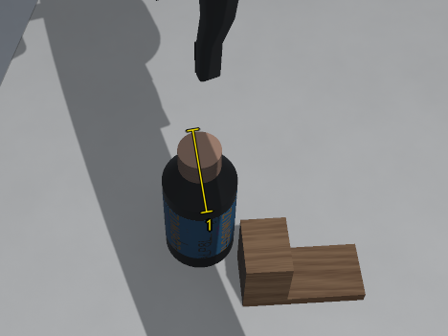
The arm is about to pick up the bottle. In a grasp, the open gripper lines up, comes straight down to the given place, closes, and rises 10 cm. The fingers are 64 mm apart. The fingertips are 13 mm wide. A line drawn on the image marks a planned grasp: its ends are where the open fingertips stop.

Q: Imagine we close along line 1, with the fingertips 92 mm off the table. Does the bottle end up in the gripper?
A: Yes
